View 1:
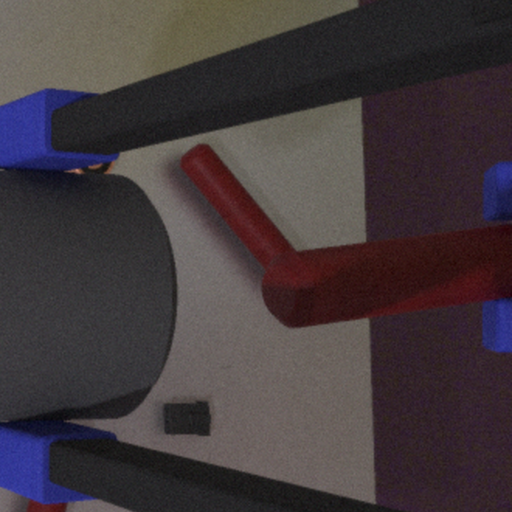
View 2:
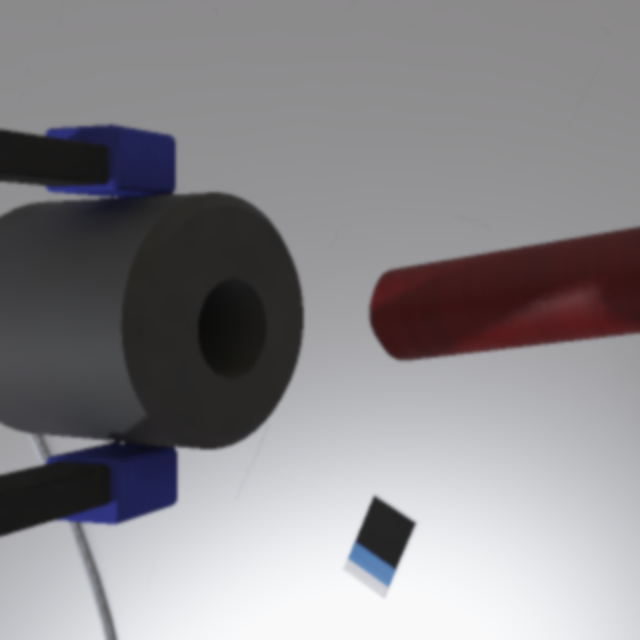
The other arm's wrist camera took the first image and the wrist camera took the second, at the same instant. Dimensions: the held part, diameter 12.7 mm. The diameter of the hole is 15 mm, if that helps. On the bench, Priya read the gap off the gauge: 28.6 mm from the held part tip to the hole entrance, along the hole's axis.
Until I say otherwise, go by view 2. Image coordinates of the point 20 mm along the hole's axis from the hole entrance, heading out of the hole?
(341,330)
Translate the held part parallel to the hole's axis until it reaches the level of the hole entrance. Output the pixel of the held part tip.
(229,314)
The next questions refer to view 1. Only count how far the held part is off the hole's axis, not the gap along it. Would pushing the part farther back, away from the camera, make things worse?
No
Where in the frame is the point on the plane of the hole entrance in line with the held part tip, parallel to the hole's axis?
(118,290)
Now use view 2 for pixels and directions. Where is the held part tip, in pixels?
(388,316)
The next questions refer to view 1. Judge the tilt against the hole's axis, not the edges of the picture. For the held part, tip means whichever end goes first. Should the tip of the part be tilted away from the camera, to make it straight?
No
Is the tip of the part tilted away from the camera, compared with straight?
Yes
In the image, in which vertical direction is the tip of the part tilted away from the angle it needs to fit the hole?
Down
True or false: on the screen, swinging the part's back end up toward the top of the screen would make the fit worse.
True
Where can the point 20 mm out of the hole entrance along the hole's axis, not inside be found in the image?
(228,304)
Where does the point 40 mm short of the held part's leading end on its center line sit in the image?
(486,263)
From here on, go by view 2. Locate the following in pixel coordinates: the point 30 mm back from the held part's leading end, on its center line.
(583,288)
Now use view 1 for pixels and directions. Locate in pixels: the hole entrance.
(115,304)
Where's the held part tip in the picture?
(278,292)
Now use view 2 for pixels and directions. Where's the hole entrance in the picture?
(233,328)
